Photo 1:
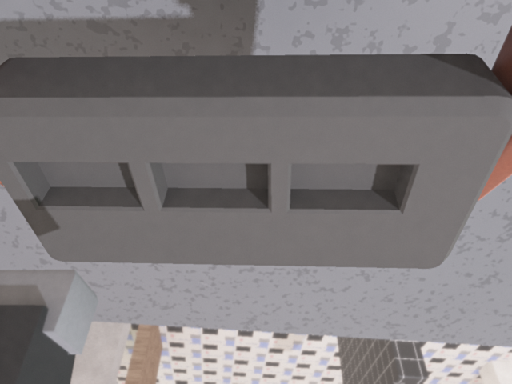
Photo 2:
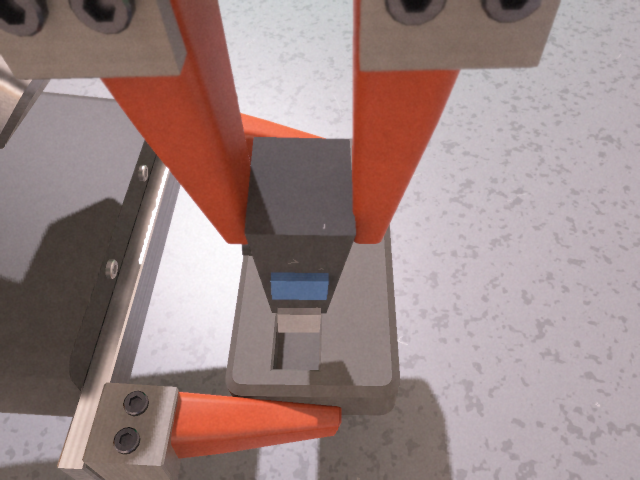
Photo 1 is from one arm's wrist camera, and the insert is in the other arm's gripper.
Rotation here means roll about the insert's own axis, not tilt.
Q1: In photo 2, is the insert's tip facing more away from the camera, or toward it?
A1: Away
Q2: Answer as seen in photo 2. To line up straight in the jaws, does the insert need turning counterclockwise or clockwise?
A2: Clockwise
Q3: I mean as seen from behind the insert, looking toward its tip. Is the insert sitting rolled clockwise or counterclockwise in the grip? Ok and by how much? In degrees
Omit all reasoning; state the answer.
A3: Counterclockwise, 2 degrees
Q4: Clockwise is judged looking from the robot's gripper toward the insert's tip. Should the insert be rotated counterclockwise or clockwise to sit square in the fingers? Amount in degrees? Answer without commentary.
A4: Clockwise, 2 degrees
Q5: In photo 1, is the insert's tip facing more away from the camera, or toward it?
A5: Away
